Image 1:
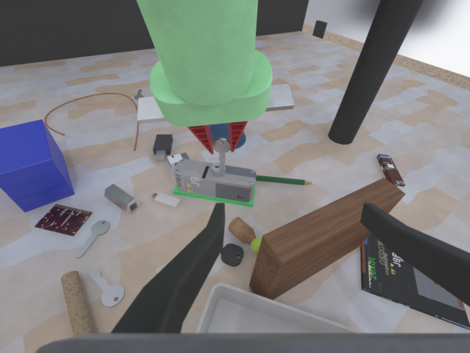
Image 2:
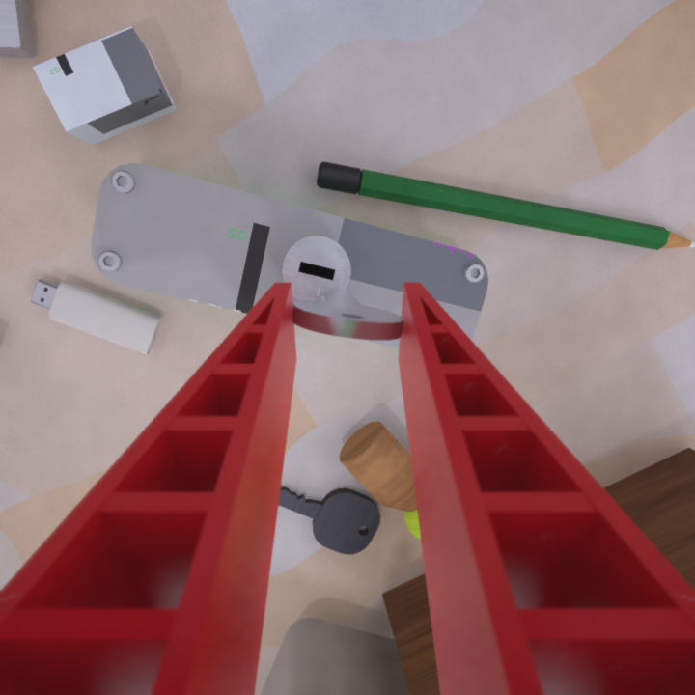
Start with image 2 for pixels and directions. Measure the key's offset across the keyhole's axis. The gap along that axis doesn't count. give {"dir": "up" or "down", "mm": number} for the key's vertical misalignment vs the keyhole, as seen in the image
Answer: {"dir": "down", "mm": 5}
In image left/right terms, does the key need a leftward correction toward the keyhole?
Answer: Yes
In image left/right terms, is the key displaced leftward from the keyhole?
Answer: No
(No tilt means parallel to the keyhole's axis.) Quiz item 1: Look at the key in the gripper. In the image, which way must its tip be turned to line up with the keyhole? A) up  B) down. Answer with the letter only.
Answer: B
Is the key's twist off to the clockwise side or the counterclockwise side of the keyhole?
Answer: counterclockwise
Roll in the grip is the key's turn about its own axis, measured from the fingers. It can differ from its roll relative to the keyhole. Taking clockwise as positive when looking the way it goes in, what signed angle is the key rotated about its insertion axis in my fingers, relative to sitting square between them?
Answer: 8°
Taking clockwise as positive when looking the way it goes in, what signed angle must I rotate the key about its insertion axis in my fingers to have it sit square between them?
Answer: -8°
